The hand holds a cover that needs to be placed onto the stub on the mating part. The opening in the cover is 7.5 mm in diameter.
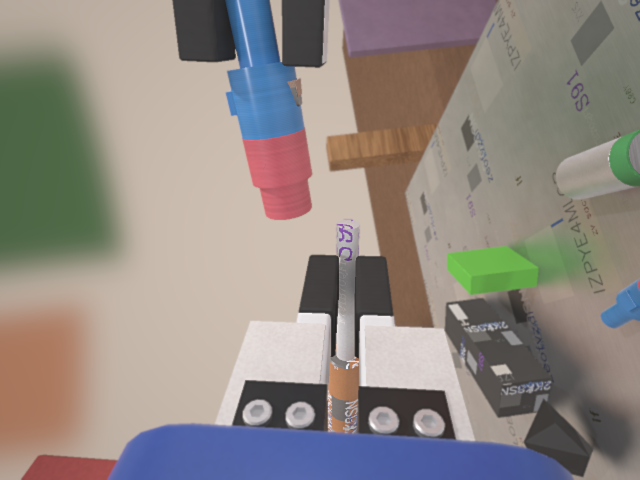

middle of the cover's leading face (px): [288, 210]
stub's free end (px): [348, 224]
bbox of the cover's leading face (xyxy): [265, 202, 312, 220]
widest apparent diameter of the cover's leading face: 47 px
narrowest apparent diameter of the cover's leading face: 17 px
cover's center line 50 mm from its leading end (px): [253, 28]
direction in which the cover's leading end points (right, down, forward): [0.15, 0.89, 0.43]
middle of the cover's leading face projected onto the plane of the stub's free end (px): [289, 223]

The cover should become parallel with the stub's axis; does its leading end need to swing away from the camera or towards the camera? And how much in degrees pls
away, 1.4°

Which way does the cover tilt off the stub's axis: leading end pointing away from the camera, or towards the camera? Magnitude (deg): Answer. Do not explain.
towards, 1.4°

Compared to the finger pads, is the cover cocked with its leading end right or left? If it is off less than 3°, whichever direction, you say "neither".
right

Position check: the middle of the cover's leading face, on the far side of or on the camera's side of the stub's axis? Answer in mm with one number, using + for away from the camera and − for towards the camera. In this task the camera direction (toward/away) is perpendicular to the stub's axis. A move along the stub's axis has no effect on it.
1.7
